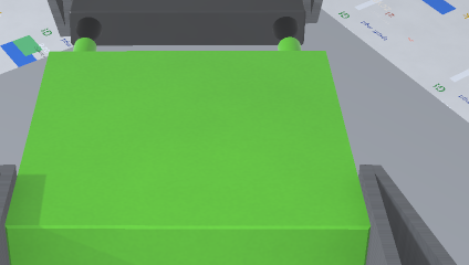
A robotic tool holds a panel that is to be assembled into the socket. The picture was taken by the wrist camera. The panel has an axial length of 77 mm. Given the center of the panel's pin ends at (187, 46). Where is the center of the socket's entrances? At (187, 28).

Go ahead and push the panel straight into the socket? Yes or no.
Yes. It's lined up and straight, so slide it straight in.
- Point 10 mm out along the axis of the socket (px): (187, 47)
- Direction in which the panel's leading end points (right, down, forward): [0.02, -0.55, 0.83]
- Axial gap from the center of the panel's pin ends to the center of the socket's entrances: 9 mm
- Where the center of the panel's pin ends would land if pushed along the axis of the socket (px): (187, 28)
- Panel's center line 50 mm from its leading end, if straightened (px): (187, 164)
